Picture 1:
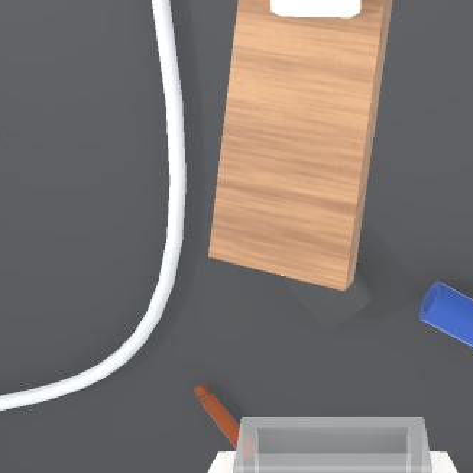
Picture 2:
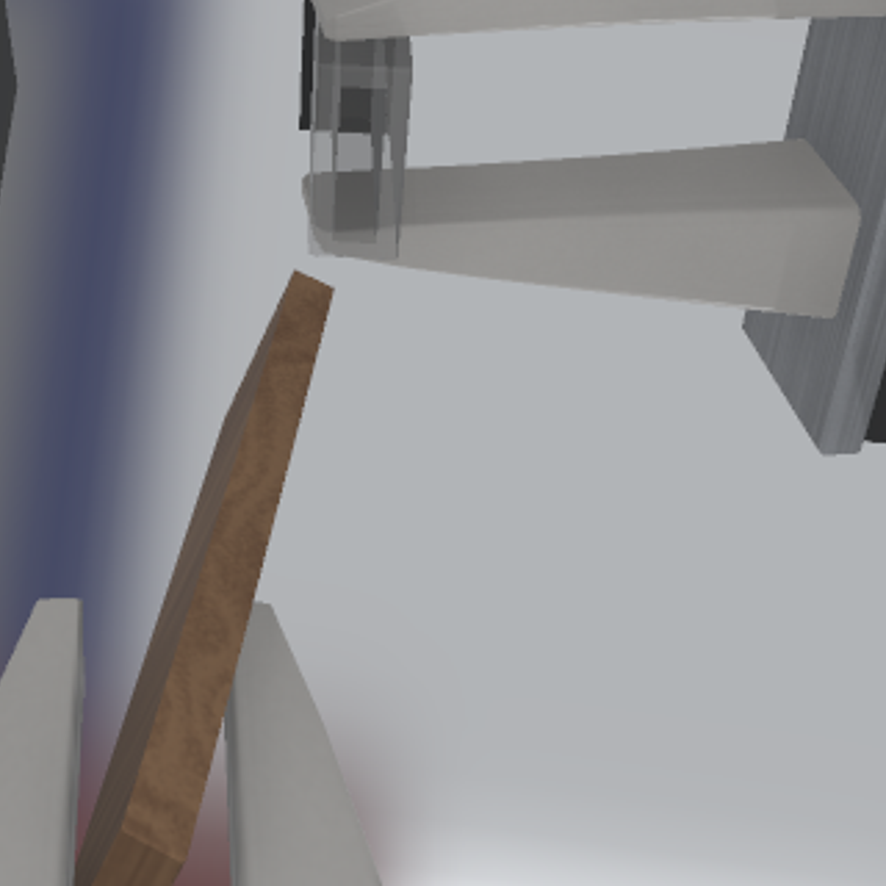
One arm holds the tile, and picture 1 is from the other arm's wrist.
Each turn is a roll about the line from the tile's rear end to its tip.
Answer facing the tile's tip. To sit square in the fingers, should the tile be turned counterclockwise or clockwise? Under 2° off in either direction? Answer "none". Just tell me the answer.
Clockwise
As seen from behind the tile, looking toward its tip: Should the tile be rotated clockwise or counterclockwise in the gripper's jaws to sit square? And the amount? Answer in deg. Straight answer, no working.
Counterclockwise, 19°
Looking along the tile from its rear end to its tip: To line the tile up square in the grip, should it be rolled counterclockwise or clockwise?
Counterclockwise
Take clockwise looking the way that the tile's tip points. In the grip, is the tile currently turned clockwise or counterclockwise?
Clockwise
